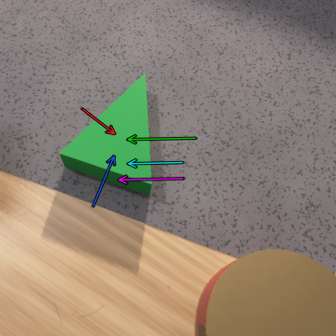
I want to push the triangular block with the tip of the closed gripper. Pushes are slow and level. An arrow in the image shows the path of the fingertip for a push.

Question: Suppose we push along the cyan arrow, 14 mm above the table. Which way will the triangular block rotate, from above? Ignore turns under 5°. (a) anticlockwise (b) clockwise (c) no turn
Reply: b
